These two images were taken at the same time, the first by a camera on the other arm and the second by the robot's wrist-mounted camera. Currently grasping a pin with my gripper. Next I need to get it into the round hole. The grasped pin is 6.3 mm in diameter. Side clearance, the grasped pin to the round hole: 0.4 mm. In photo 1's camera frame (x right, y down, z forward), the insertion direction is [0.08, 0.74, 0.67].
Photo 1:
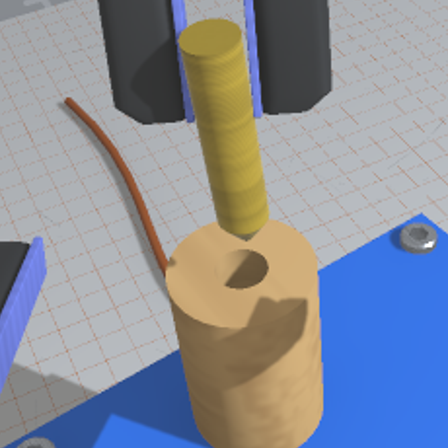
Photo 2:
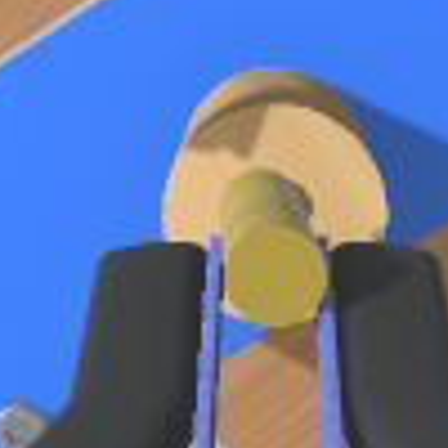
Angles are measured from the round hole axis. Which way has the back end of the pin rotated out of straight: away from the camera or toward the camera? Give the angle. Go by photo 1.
Toward the camera, 2°
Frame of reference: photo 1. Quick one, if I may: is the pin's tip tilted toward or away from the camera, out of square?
Away
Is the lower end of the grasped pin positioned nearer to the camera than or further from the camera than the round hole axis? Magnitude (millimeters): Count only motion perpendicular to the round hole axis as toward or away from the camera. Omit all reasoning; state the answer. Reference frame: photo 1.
3.4 mm nearer
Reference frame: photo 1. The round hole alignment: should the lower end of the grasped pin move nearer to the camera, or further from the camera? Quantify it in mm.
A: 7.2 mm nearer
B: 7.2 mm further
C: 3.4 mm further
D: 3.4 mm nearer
C
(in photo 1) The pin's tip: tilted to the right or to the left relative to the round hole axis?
right
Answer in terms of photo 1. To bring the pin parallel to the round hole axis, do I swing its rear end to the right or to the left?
right
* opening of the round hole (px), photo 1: (241, 268)
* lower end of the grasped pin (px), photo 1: (247, 236)
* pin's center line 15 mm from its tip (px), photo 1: (229, 144)
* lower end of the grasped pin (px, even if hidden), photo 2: (257, 200)
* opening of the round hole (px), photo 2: (274, 215)
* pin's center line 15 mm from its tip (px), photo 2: (265, 233)
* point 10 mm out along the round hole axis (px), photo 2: (275, 242)
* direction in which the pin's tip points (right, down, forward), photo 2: [-0.04, -0.14, 0.99]
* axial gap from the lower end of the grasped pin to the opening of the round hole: 9.0 mm
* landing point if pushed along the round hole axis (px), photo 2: (258, 179)
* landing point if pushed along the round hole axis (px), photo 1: (252, 286)
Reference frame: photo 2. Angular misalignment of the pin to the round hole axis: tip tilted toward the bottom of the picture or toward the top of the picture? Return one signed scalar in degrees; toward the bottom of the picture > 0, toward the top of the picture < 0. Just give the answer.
+3
